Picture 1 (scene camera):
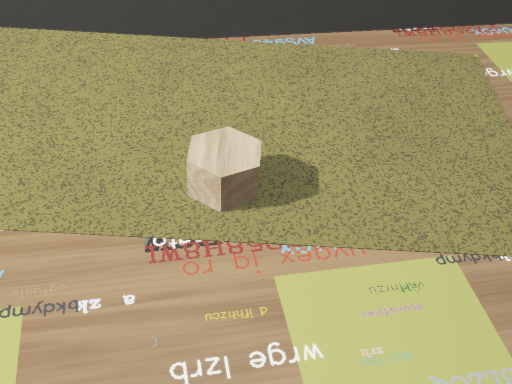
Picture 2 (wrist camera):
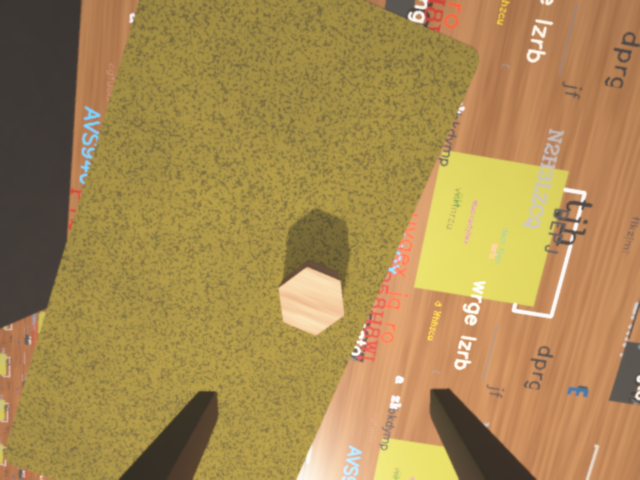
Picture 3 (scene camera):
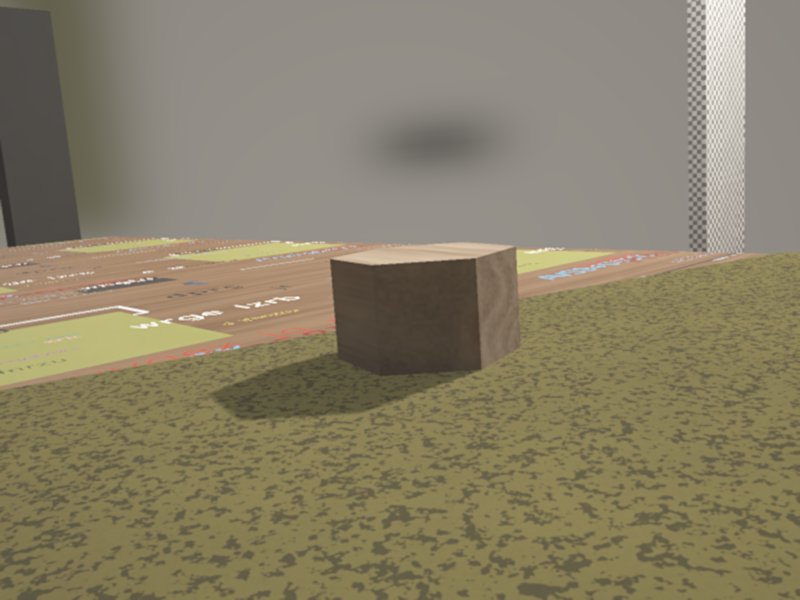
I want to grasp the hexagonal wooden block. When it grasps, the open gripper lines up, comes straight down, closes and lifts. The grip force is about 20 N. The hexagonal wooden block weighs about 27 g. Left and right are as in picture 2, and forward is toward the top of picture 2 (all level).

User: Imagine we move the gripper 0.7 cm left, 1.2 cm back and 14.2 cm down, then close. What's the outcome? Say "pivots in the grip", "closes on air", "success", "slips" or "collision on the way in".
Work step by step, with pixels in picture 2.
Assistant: Open fingertips: (266, 298) and (357, 297)
Their height above the table: 2.1 cm
Way in: clear.
The fingers overlap it by 0.7 cm from their tips.
Width at the pads: 4.4 cm
Once gripped, the pads press on it about 5° from head-on.
Weight: about 27 g
Center of mass: (312, 295), 0.1 cm horizontally from the middle of where it's gripped
The pads can hold that.
Answer: success

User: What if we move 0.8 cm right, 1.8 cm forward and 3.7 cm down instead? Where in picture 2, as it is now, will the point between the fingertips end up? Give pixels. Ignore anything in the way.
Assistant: (343, 306)

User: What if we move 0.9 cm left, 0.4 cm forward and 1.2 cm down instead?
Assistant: (297, 370)

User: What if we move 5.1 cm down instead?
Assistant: (322, 334)

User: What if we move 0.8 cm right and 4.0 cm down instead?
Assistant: (341, 346)

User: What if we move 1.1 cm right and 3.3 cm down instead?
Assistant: (349, 353)

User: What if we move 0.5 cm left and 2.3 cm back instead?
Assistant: (308, 468)

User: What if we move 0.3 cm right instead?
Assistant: (332, 402)

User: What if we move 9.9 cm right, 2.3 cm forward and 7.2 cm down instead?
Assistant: (518, 274)
